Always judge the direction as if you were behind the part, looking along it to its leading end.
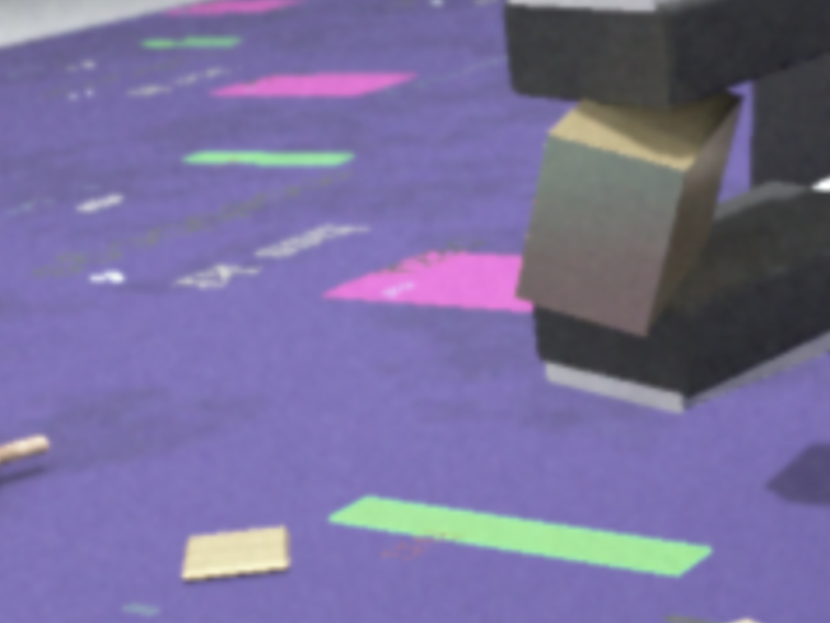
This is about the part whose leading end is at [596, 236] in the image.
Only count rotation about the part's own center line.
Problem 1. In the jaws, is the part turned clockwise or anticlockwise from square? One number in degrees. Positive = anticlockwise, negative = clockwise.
17
